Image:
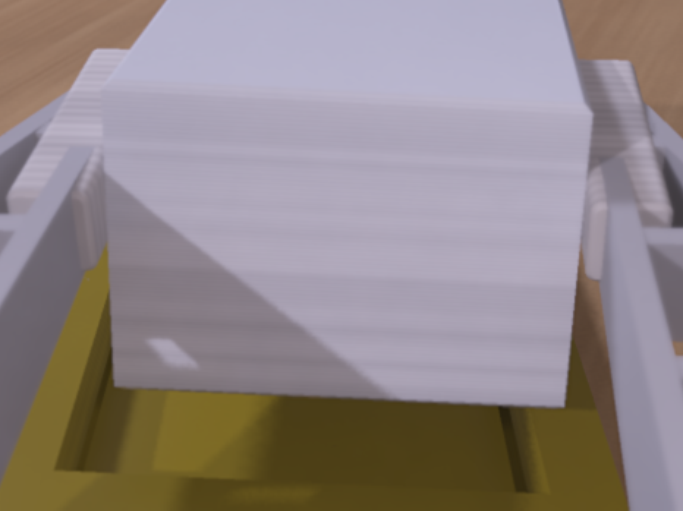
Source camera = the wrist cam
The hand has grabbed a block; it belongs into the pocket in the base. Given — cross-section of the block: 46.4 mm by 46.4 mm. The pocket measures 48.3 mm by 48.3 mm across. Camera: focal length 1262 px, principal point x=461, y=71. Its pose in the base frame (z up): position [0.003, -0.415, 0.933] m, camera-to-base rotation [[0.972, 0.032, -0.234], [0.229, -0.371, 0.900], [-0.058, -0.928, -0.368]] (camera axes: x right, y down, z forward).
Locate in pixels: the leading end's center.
x=356, y=289
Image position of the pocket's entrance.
x=311, y=343
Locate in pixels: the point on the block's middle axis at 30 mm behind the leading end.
x=363, y=56
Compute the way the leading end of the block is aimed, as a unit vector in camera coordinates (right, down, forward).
[-0.06, 0.94, 0.34]
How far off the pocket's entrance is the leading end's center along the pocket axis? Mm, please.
9 mm
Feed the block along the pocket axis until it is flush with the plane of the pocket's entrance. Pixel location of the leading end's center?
x=348, y=353
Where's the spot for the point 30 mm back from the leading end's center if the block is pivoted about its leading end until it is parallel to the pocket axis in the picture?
x=385, y=58
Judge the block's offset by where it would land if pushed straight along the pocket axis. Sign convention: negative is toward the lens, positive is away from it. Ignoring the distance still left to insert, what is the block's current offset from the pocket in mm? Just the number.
-1
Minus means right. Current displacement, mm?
-5 mm
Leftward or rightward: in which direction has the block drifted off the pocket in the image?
Rightward
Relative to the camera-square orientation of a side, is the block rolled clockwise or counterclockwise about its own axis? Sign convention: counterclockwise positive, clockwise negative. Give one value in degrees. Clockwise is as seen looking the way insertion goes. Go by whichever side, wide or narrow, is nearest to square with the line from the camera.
-3
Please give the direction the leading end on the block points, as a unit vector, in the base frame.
[-0.10, -0.05, -0.99]
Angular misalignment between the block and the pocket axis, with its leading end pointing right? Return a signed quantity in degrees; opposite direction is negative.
5
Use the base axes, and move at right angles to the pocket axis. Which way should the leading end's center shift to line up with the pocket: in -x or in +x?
-x
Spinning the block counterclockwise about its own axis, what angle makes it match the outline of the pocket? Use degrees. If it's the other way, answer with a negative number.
6
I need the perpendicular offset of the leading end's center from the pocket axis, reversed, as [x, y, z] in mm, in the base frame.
[-4.8, 0.1, 0.9]
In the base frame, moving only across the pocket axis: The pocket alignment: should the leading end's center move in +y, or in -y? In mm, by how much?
0 mm
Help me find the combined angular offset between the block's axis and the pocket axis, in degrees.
5 degrees
